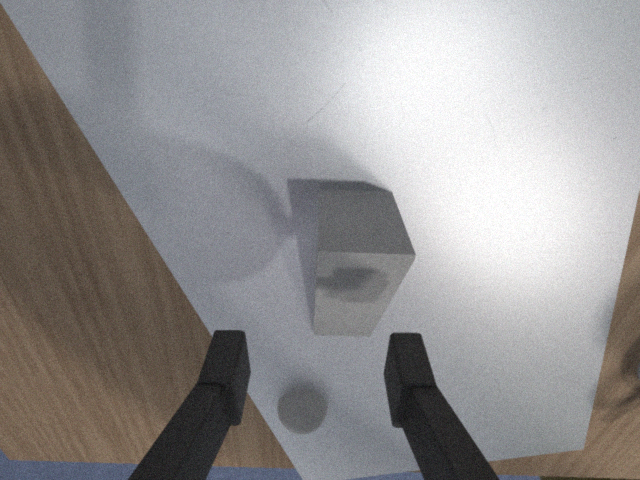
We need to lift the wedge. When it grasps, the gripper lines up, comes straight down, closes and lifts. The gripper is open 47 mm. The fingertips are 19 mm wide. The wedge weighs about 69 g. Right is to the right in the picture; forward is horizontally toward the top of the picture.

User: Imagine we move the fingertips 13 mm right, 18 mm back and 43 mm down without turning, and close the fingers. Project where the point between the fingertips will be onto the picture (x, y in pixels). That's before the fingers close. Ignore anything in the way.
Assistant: [346, 305]

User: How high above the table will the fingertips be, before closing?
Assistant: 21 mm

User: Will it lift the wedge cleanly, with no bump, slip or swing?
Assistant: Yes.

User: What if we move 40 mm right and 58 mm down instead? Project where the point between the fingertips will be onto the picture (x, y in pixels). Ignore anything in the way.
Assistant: [403, 255]

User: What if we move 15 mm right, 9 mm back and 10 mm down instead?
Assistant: [358, 348]
